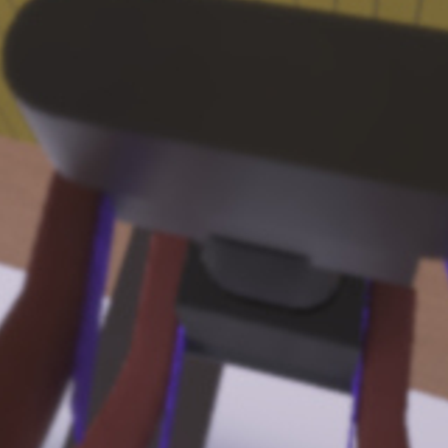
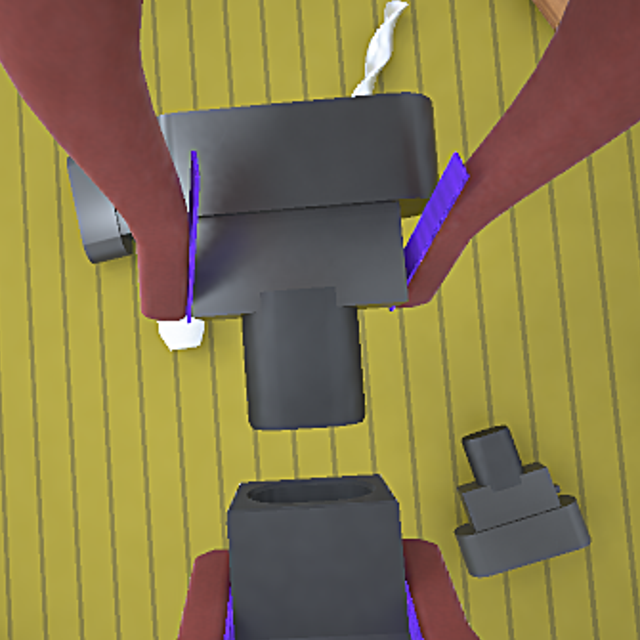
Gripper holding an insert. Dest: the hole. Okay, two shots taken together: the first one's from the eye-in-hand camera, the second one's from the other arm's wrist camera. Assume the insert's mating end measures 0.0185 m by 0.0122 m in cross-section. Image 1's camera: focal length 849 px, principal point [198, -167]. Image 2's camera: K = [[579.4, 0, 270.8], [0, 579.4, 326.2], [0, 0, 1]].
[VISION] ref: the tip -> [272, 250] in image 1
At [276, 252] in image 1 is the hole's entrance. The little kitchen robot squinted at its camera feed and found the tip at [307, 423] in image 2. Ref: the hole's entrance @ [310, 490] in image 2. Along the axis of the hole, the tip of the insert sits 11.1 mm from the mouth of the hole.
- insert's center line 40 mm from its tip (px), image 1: [261, 116]
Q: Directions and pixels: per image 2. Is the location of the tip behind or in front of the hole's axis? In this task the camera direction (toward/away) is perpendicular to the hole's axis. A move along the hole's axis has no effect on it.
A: in front
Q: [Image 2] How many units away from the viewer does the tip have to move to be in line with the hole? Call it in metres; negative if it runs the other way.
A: 0.003
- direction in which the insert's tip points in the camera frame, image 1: [0.09, 0.67, 0.74]
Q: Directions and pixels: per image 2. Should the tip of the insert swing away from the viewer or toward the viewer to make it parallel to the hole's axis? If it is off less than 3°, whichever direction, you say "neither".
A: neither
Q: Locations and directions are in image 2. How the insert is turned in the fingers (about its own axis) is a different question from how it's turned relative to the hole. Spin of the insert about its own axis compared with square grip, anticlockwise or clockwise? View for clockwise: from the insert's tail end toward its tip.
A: clockwise
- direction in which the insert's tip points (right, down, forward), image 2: [0.07, 1.00, -0.04]
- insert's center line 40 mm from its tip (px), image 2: [288, 173]
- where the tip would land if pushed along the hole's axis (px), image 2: [312, 494]
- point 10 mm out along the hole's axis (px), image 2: [306, 428]
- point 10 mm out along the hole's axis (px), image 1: [274, 228]
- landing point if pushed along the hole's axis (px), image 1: [274, 276]
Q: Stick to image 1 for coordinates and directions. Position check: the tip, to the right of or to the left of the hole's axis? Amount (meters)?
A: left, 0.001 m
